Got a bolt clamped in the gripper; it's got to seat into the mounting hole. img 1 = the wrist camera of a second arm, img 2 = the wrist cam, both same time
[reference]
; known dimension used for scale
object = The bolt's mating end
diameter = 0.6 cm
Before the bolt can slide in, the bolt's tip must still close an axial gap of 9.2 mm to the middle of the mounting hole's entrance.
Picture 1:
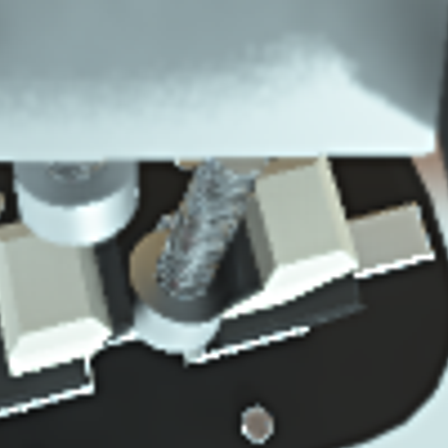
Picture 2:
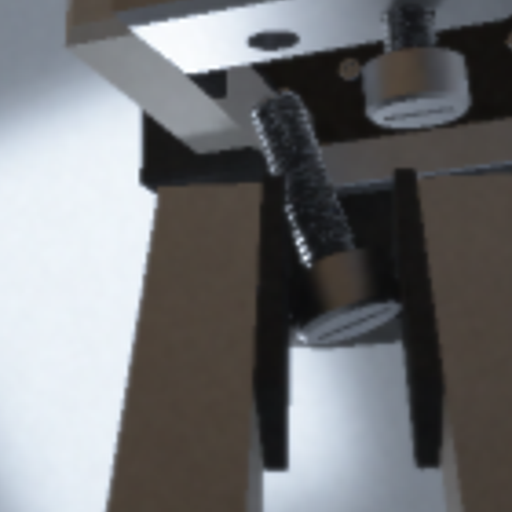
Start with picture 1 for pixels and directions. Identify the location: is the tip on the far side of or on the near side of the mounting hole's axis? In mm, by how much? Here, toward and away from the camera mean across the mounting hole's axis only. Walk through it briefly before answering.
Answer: Picture 1: tip at (238, 151), mounting hole at (250, 108)
Picture 2: tip at (274, 105), mounting hole at (273, 40)
Let g be the gap along the axis, d the offset away from picture 1's camera, and s the offset to the right in picture 1
s ≈ -1.1 mm
In picture 1 it looks 4.1 mm out along the axis: 0.71 g - 0.7 d = 4.1
In picture 2 it looks 7.2 mm out along the axis: 0.93 g - 0.35 d + 0.14 s = 7.2
Solving: g = 9.2 mm, d = 3.5 mm
=> 3.5 mm to the far side

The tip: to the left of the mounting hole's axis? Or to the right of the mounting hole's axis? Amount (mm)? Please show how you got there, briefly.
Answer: Tip at (238, 151), mounting hole at (250, 108)
Gap along the axis ≈ 9.2 mm
Pushed straight in, it lands at (239, 80)
Its miss has a component of 11.9 px left
Scale that way ≈ 10.94 px/mm
Offset = 11.9 / 10.94 = 1.1 mm
=> 1.1 mm left
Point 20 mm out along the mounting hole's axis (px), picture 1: (247, 256)
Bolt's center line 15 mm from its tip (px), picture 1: (195, 245)
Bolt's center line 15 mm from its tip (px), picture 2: (318, 226)
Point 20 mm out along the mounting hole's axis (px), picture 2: (283, 207)
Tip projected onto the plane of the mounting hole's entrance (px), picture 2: (270, 29)

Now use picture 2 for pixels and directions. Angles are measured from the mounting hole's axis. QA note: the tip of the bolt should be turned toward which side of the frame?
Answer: Right

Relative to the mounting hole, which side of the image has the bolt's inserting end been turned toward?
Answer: Left

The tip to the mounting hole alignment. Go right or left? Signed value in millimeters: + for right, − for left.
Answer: 0.3

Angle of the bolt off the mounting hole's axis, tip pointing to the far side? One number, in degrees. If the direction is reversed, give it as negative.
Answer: 8

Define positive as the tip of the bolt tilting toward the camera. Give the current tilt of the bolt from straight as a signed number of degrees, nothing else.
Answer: -8
